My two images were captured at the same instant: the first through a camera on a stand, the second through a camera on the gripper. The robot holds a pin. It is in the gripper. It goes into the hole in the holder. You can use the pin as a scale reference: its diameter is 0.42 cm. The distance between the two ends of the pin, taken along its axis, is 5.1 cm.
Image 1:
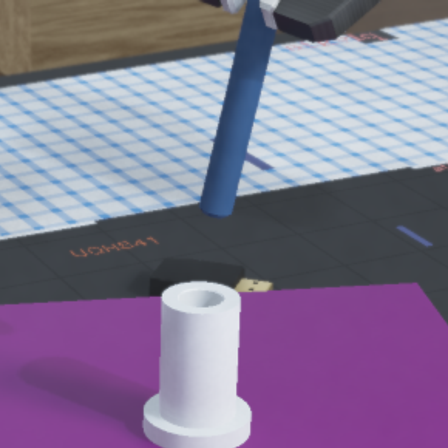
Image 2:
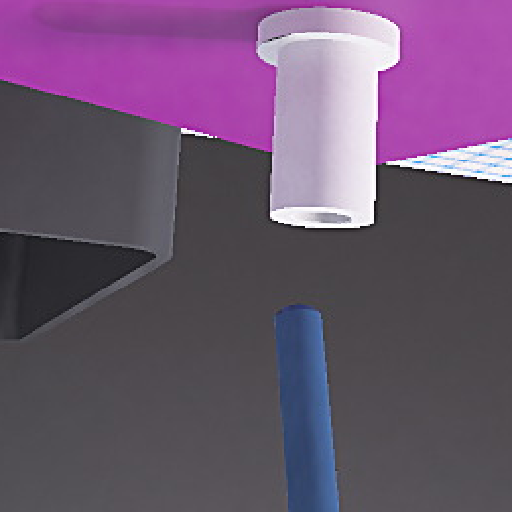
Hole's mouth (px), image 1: [201, 297]
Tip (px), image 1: [214, 213]
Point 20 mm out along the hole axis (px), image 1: [206, 145]
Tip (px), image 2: [296, 309]
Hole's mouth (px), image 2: [321, 218]
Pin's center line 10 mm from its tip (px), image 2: [306, 424]
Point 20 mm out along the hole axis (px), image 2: [313, 440]
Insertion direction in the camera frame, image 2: [0.07, -0.92, 0.37]
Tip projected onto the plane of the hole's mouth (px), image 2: [301, 206]
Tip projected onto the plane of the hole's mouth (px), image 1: [211, 281]
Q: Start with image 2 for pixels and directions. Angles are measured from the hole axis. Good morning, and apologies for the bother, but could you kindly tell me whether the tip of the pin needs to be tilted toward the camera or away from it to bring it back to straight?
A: Toward
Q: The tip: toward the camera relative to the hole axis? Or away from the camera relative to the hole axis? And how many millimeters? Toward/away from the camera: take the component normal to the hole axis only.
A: 5 mm toward
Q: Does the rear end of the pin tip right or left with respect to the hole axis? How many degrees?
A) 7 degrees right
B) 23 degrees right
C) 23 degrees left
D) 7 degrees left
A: A
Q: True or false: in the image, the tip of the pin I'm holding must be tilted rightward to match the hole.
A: True
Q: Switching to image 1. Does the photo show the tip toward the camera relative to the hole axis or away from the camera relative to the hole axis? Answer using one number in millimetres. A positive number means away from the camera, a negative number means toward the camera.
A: +5
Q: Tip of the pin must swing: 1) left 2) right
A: 2
